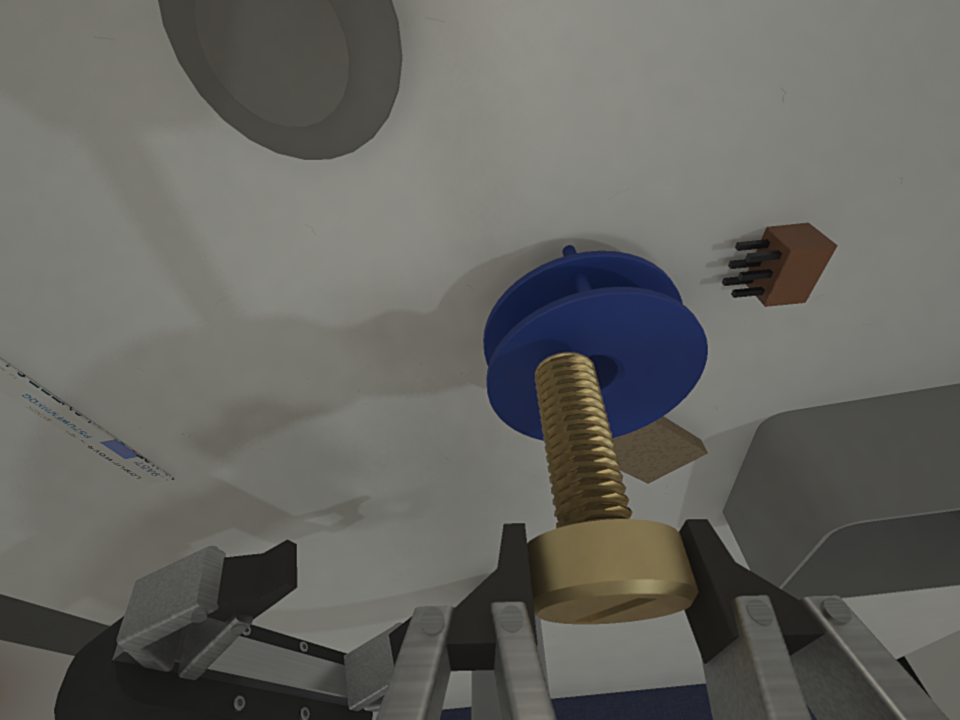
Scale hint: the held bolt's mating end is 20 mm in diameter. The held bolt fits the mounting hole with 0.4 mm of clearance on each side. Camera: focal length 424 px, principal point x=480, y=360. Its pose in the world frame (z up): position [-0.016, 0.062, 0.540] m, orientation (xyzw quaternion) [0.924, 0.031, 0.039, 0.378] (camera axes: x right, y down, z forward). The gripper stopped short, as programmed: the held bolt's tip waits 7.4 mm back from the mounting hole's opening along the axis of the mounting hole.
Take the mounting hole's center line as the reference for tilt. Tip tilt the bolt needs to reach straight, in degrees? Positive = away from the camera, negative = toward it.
+4°

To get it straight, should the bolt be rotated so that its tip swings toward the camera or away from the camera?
Away from the camera

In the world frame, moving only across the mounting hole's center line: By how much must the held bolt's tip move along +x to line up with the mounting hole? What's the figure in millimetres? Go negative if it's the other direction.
14

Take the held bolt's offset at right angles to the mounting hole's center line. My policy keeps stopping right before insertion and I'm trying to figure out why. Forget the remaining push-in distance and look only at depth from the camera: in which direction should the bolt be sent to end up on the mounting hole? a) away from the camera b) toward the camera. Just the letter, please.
a

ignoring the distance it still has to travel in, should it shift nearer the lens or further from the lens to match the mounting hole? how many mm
further from the lens, 16 mm

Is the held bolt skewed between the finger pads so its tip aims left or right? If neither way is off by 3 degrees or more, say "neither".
neither

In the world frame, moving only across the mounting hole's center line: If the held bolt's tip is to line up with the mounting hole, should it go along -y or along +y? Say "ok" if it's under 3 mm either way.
-y

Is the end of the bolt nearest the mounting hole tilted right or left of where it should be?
right

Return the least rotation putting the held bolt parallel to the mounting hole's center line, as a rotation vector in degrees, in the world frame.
[-5, 1, 0]

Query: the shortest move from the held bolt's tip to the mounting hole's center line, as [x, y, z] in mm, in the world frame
[14.3, -11.3, 0.0]

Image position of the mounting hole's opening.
x=590, y=378

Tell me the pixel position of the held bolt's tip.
x=563, y=370

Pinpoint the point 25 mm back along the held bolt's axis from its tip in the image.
x=576, y=435

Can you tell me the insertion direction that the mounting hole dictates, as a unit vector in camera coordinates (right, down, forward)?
[-0.05, -0.70, 0.71]

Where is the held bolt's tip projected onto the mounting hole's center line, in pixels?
x=595, y=393

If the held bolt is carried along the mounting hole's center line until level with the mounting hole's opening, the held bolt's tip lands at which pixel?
x=559, y=354

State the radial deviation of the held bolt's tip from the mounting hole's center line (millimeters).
18
